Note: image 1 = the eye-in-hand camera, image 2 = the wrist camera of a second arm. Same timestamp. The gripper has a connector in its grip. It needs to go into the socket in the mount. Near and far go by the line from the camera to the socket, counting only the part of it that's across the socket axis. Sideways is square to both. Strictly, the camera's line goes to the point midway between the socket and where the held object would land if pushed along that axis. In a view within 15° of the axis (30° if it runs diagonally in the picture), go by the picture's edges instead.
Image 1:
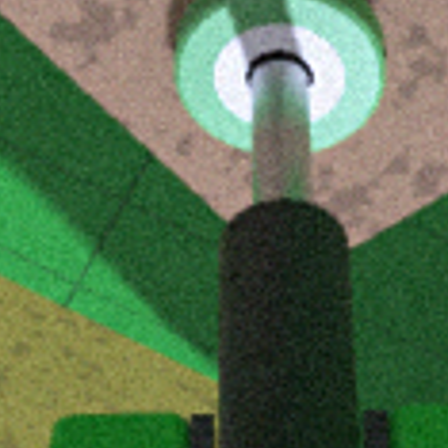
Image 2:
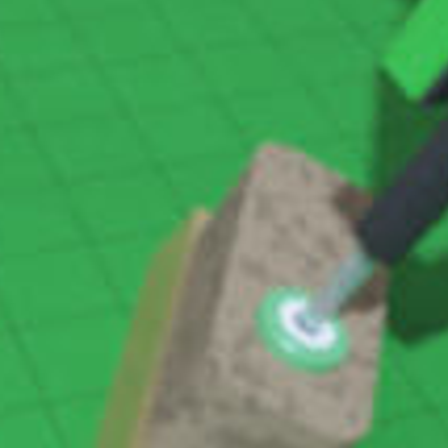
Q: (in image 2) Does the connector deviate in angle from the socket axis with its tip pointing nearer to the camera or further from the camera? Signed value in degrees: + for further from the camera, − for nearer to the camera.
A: +0.7

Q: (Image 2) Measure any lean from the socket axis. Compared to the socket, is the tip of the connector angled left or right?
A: Left.

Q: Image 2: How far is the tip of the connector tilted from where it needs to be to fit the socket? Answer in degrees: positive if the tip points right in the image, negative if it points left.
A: -2.1°
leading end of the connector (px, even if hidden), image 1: (279, 78)
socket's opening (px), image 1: (279, 76)
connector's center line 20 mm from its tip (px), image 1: (284, 268)
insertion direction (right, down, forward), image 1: [0.00, -0.68, 0.74]
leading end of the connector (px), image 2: (308, 322)
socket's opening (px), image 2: (307, 323)
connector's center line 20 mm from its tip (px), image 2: (387, 232)
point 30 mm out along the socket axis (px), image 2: (424, 178)
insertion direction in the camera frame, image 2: [-0.46, 0.57, 0.68]
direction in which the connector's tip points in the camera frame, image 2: [-0.48, 0.54, 0.69]
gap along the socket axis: 0 mm
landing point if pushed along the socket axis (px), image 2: (307, 323)
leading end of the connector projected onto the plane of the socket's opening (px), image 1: (279, 76)

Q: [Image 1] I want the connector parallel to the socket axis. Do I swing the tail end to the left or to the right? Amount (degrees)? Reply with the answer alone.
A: 2.2° left

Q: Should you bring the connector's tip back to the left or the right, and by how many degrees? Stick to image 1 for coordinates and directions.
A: The right, 2.2°
